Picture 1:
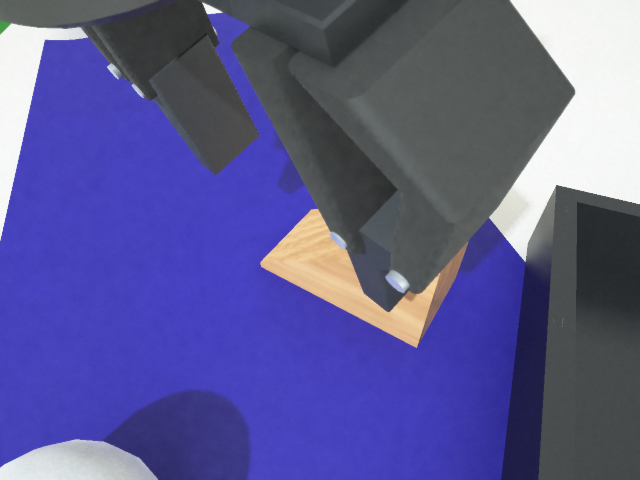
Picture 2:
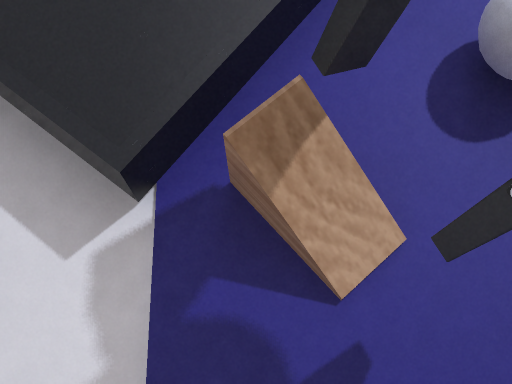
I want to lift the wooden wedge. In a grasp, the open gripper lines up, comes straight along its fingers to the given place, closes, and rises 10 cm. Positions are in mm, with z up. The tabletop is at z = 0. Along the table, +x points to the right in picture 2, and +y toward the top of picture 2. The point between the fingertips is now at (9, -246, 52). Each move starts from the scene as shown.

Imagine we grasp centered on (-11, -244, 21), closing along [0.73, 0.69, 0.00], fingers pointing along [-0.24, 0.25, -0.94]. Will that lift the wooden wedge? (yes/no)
yes

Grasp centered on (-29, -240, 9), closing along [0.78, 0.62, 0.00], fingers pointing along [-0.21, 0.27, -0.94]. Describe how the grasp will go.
It's held firmly, and lifts cleanly.

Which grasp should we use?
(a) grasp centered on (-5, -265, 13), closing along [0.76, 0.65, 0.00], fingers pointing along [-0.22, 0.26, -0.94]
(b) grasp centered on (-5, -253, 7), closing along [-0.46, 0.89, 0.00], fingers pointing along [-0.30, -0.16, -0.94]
(a)

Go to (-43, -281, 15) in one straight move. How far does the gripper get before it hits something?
About 12 mm

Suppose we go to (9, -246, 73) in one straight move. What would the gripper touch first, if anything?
Nothing

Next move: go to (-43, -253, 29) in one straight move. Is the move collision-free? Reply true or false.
false

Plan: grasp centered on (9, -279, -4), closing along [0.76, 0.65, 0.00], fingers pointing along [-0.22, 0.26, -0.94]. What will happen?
A finger hits the table on the way in.
